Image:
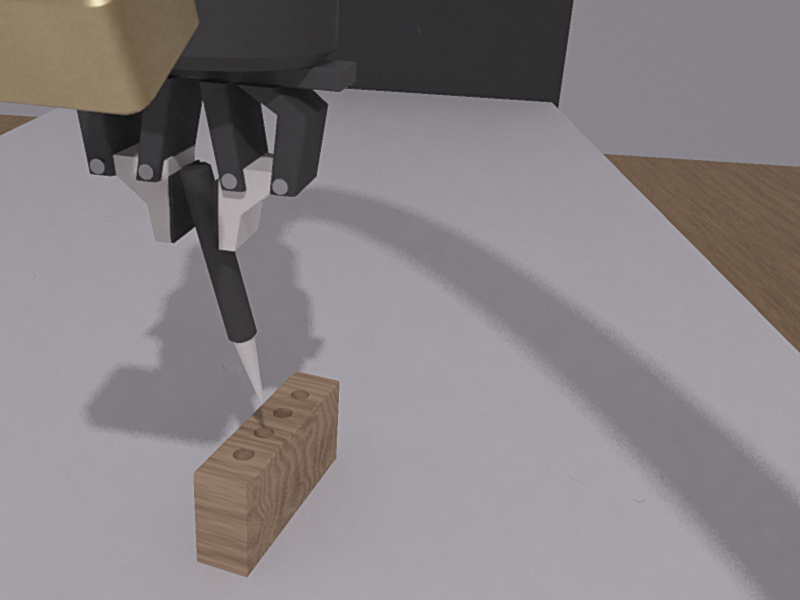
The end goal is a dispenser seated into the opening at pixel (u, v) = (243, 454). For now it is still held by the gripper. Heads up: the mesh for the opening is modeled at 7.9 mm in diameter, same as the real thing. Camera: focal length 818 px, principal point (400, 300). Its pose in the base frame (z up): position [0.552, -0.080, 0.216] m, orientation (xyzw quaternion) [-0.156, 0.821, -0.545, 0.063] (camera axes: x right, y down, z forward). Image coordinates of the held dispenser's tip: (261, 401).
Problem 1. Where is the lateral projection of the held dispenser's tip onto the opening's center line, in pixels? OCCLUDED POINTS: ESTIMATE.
(243, 393)
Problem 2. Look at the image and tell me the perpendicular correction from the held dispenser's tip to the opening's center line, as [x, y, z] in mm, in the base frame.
[8.4, -1.8, 0.0]
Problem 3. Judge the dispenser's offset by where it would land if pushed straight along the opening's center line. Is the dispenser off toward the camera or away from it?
toward
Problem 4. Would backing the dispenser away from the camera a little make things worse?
No
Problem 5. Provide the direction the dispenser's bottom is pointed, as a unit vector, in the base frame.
[-0.18, -0.16, -0.97]
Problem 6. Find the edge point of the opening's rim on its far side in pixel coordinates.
(243, 448)
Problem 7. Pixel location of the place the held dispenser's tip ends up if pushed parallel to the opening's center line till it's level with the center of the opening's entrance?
(261, 462)
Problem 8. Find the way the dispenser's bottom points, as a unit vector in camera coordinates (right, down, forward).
[0.15, 0.87, 0.48]
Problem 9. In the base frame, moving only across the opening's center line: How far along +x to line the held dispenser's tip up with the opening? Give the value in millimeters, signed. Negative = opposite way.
8
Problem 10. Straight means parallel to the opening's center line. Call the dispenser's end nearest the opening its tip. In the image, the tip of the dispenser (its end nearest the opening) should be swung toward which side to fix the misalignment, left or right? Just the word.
left
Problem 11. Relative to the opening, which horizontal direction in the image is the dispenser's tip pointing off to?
Right
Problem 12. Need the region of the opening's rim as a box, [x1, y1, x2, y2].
[232, 448, 254, 460]
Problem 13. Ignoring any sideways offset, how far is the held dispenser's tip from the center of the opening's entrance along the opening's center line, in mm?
26 mm
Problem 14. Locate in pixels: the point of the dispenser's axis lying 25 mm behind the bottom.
(244, 341)
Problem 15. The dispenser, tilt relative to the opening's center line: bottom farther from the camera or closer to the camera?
farther
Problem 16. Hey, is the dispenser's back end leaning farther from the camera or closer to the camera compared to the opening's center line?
closer
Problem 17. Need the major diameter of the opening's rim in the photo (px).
22
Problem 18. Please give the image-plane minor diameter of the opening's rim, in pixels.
12
